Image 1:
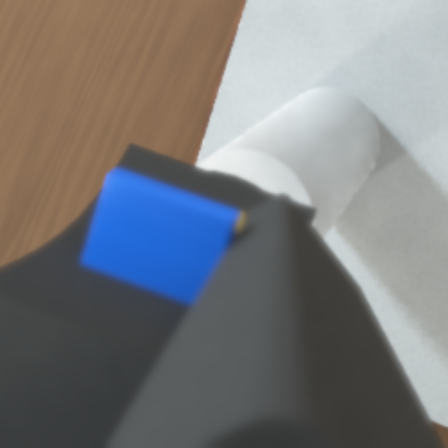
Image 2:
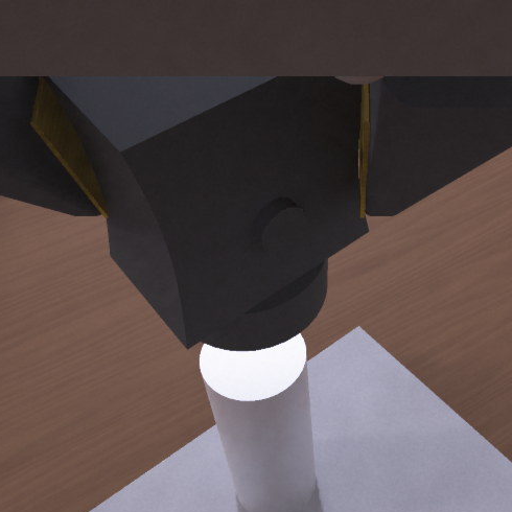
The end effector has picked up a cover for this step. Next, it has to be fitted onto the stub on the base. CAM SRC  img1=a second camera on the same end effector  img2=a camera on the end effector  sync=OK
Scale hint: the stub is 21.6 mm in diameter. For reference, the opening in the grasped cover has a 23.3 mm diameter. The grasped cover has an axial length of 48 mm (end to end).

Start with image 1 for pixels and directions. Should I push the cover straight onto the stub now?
Not yet. Swing the cover's tail end 4 degrees to the left and 4 degrees toward the top of the picture, pivoting on its leading end. Move the cover 2 mm to the left. Then slide it straight on.
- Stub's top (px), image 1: [243, 222]
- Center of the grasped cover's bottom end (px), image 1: [205, 277]
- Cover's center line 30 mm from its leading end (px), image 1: [121, 409]
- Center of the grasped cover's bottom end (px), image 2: [249, 284]
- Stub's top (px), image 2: [253, 355]
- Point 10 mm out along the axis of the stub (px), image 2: [247, 324]
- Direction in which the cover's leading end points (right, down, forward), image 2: [-0.02, 0.60, 0.80]
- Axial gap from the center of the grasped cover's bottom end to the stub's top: 23 mm
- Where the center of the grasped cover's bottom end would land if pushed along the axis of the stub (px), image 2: [261, 359]
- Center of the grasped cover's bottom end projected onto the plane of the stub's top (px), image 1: [257, 224]

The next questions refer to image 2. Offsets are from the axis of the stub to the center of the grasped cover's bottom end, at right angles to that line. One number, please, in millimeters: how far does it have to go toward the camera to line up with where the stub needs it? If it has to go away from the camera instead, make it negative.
-2 mm

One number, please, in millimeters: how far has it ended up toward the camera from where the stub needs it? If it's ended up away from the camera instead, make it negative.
+2 mm
